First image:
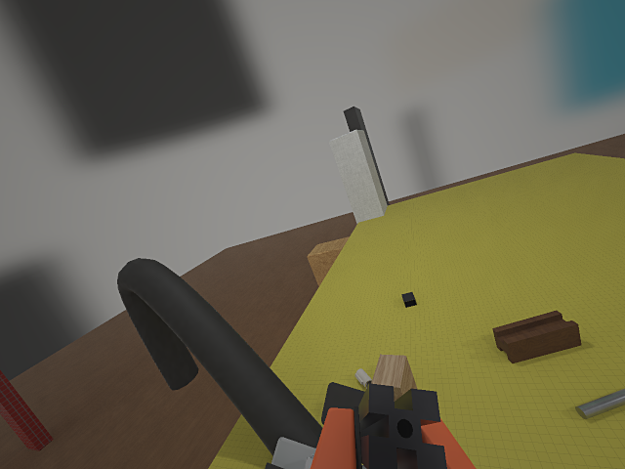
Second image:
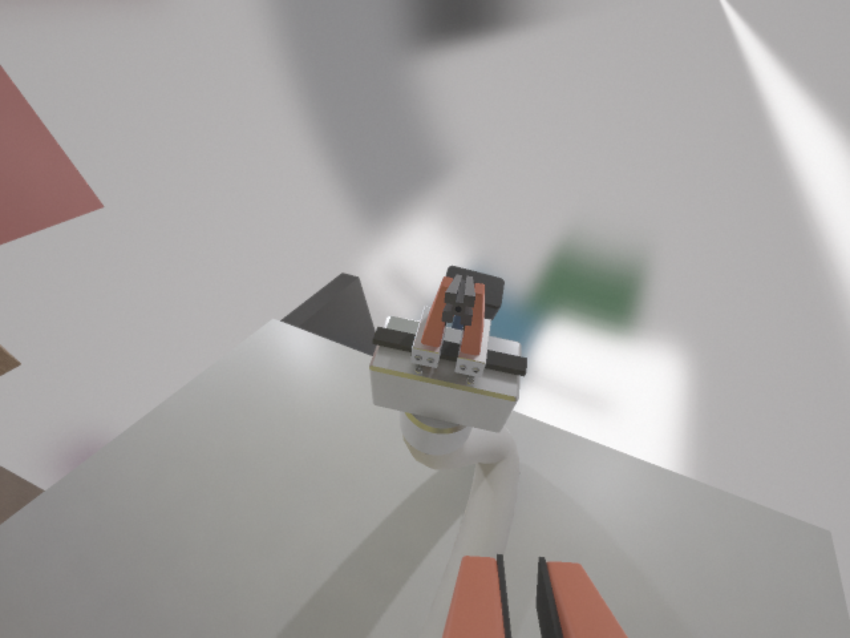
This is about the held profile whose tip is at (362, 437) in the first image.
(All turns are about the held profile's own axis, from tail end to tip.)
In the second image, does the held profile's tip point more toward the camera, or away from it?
Toward
